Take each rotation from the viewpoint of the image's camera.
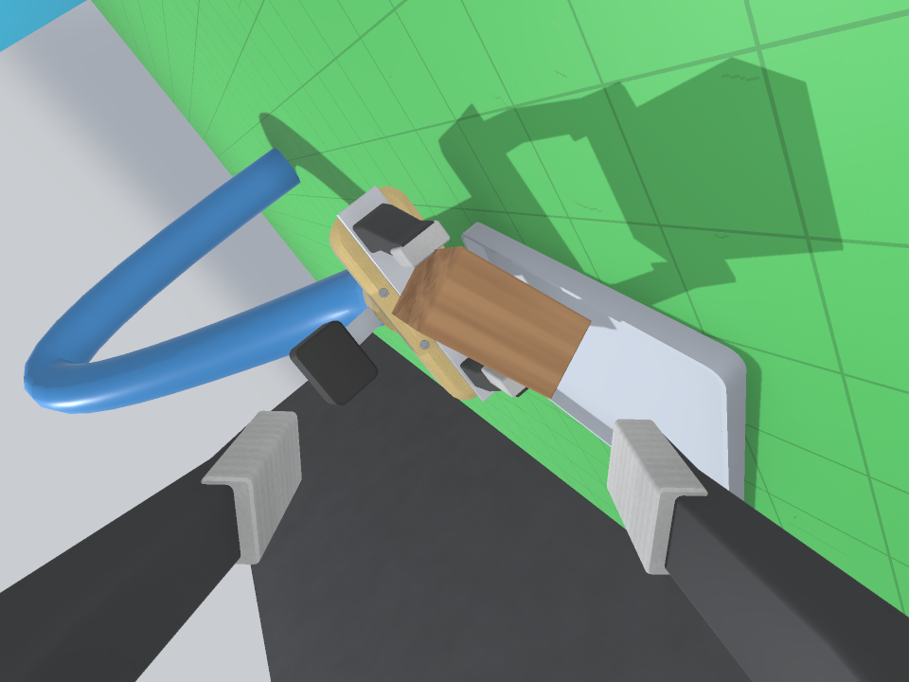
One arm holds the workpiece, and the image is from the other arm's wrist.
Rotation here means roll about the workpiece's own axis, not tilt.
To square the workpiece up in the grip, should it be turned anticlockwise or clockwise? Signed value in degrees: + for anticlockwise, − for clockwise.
-24
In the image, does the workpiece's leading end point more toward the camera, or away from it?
toward
